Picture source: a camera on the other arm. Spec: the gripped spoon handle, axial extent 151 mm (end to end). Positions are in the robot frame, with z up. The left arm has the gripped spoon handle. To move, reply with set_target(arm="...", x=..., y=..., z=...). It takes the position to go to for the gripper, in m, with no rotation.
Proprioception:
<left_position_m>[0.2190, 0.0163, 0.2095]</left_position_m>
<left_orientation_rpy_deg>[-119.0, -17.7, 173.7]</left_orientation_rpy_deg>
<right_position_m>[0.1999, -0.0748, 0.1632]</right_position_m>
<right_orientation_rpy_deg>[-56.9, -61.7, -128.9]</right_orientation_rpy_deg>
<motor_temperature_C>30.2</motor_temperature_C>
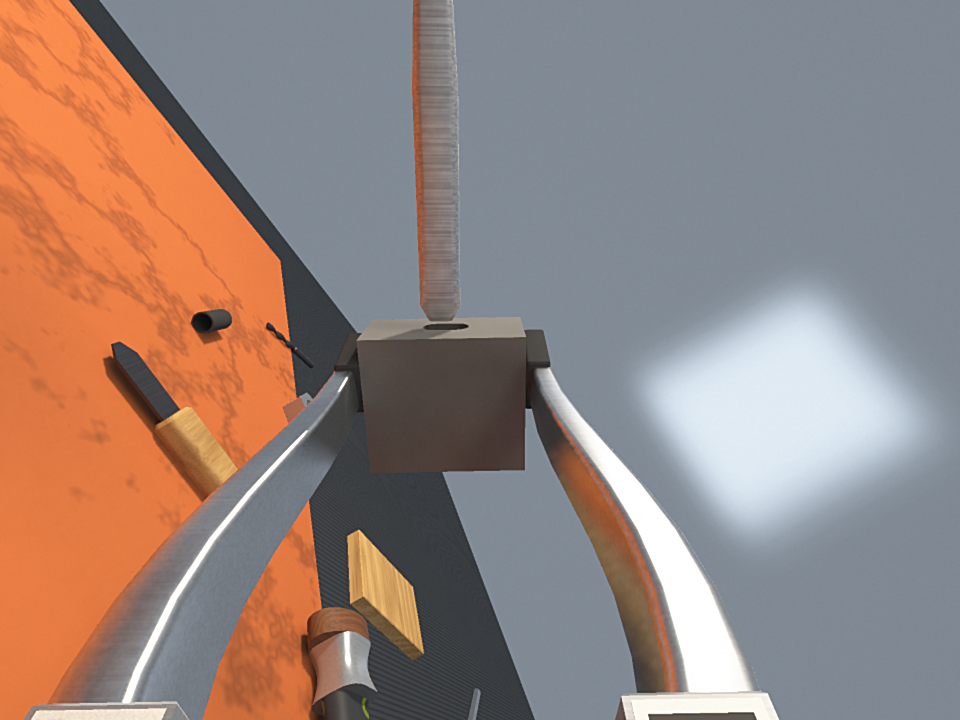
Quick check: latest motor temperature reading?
30.2 C
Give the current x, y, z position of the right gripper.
[0.1999, -0.0748, 0.1632]
